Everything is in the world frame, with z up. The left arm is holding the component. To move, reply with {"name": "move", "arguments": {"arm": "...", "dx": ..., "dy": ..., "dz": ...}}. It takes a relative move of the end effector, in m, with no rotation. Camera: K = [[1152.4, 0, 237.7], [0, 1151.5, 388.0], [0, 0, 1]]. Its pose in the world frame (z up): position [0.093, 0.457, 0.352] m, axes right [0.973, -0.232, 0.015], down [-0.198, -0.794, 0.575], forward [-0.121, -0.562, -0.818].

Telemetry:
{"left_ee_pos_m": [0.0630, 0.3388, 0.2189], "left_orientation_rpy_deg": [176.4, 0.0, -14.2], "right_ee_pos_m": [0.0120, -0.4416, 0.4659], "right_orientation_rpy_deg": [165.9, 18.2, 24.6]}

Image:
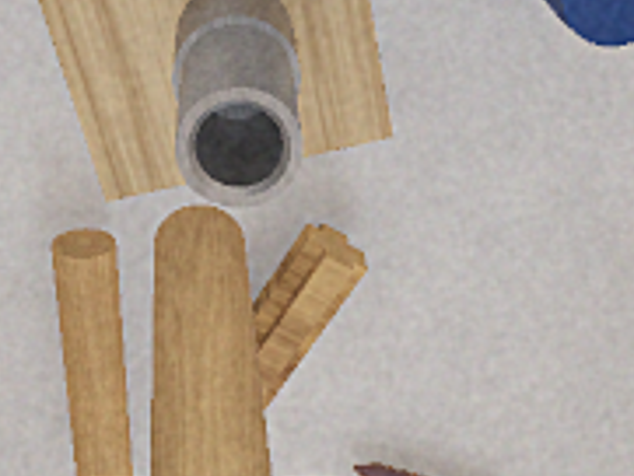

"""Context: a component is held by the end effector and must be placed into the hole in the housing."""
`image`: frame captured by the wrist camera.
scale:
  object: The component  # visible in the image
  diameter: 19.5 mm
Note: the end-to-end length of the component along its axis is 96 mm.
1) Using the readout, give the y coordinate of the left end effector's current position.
0.3388
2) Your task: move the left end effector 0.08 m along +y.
{"name": "move", "arguments": {"arm": "left", "dx": 0.0000, "dy": 0.0800, "dz": 0.0000}}
